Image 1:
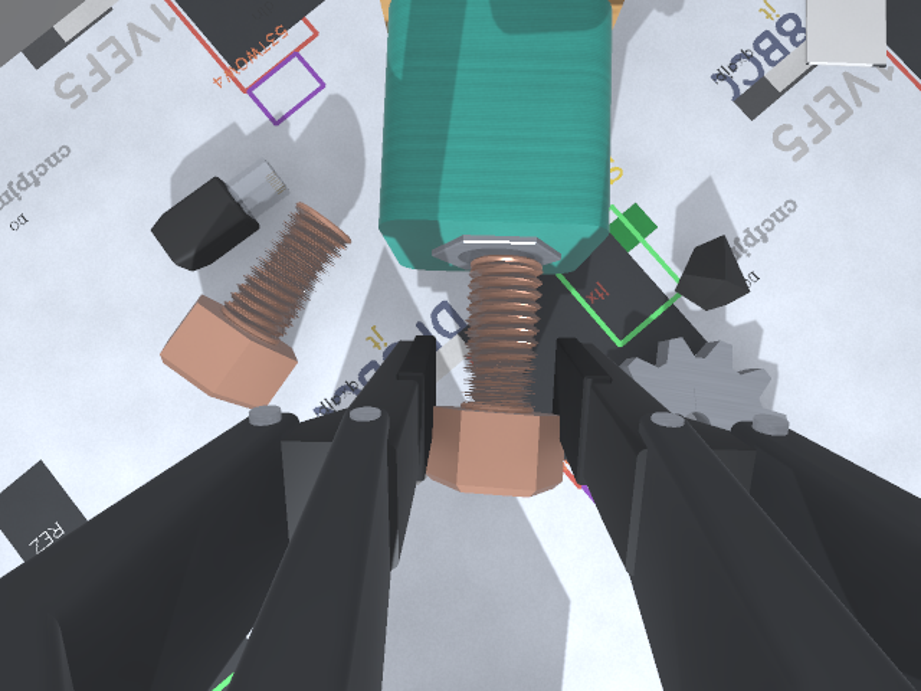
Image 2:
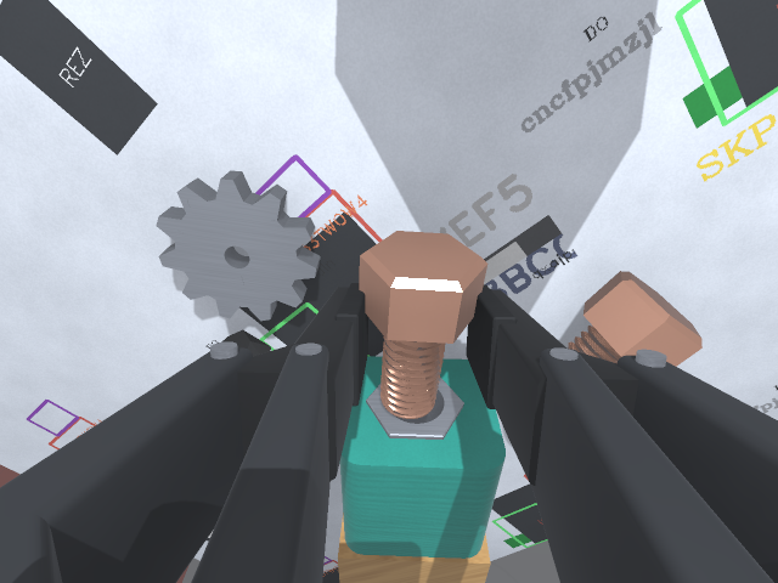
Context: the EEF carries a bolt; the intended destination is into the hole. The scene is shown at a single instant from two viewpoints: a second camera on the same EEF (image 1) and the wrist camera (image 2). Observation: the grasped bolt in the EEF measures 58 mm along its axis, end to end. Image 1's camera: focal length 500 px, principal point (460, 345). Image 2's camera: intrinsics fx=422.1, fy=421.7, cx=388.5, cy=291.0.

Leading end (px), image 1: (506, 264)
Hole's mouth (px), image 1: (496, 258)
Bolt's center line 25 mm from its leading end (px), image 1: (500, 356)
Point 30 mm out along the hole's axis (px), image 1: (492, 369)
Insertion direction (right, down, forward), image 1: [0.04, -1.00, 0.07]
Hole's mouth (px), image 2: (415, 400)
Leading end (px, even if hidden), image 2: (407, 398)
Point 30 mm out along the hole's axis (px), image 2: (420, 333)
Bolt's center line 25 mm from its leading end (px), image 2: (414, 344)
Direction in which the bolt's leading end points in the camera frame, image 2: [-0.06, 0.83, 0.55]
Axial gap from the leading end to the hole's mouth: 1.6 mm
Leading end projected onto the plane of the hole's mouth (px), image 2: (407, 401)
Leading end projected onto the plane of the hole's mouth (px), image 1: (506, 258)

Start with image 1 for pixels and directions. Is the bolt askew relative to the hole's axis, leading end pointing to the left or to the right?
Right

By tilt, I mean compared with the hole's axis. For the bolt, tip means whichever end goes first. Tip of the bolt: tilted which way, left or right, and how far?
2° to the right

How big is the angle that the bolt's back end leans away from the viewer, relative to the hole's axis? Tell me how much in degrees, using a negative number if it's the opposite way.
-1

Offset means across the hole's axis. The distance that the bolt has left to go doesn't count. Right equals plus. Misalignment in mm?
2.7 mm

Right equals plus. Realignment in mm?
-2.7 mm
